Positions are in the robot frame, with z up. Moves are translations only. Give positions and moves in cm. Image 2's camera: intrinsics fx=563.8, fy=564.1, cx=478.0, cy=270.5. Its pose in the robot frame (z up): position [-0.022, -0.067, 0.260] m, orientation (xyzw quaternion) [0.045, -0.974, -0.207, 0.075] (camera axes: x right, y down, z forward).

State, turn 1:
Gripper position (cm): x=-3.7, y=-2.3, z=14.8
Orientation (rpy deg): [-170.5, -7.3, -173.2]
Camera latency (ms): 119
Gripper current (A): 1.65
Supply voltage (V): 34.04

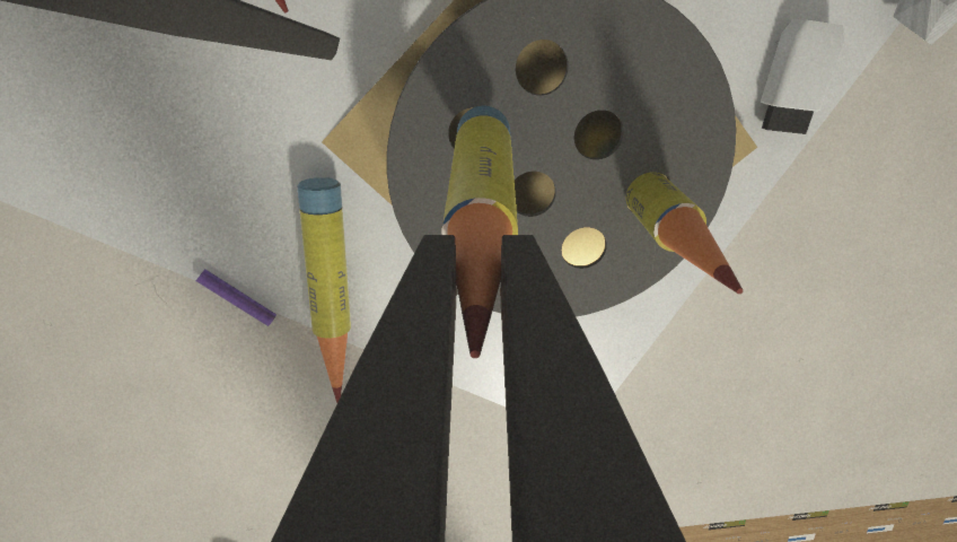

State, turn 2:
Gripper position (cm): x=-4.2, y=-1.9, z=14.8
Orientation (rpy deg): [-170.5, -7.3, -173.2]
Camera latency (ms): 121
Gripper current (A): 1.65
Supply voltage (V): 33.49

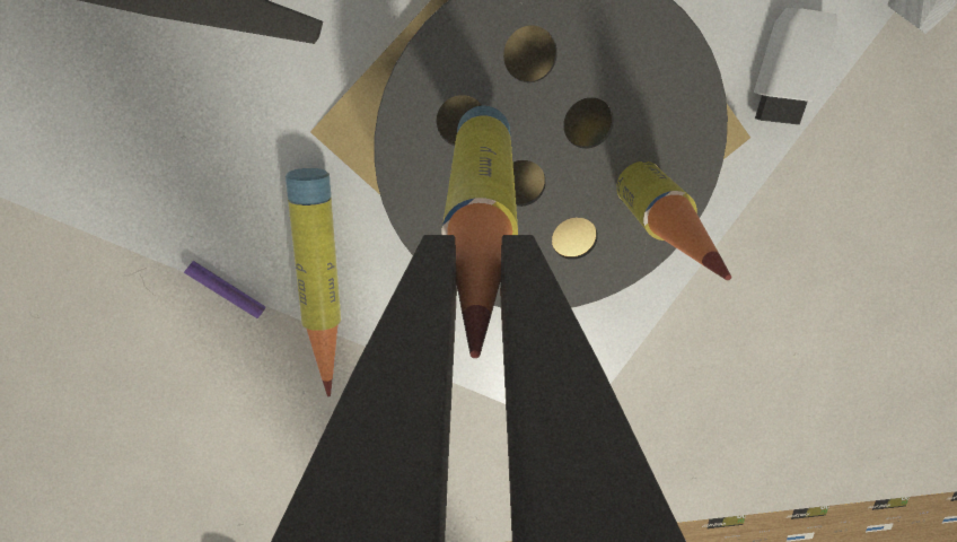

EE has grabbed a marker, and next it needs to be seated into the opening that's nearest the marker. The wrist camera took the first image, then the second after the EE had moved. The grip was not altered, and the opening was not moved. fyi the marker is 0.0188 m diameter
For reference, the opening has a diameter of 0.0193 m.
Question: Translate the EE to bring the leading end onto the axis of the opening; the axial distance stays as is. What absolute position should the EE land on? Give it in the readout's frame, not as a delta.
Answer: x=-3.5, y=-1.9, z=14.8
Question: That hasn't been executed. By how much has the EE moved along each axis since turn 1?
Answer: x=-0.5, y=0.4, z=0.0
